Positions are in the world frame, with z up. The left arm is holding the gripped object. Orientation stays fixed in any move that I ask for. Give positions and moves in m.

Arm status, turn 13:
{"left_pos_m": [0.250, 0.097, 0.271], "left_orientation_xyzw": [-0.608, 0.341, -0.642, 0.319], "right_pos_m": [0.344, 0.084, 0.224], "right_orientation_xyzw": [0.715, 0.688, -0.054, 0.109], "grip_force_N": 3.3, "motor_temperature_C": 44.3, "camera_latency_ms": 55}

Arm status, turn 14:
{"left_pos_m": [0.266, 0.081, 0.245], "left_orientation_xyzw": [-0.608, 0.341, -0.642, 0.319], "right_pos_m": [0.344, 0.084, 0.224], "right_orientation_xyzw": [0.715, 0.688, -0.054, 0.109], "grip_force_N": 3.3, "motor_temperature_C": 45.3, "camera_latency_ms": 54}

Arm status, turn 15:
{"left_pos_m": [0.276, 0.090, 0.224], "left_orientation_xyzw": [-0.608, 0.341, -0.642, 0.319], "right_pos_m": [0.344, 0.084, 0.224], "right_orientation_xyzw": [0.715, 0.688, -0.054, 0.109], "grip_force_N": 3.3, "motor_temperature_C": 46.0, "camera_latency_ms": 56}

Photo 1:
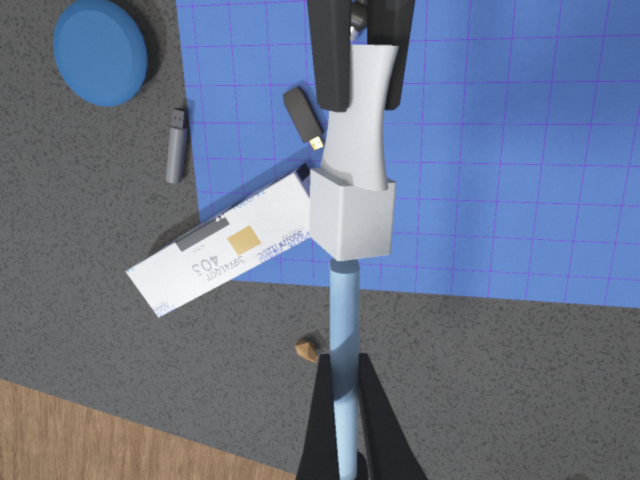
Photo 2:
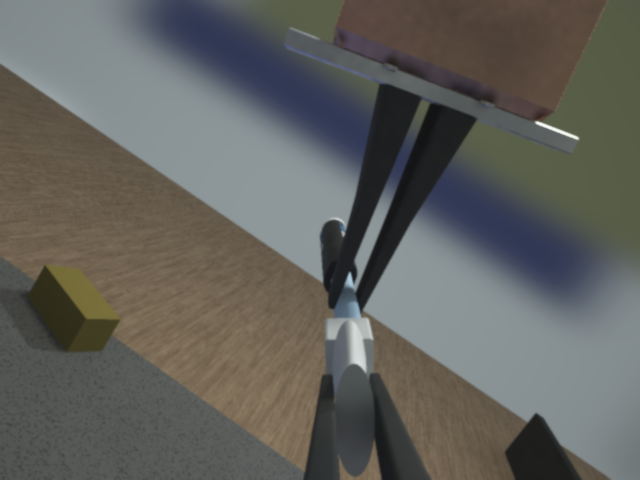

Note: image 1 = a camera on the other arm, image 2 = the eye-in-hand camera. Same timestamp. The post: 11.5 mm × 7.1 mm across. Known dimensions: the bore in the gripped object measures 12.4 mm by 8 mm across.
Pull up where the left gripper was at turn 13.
[0.250, 0.097, 0.271]
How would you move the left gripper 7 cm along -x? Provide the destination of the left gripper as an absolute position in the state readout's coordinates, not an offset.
[0.206, 0.090, 0.224]
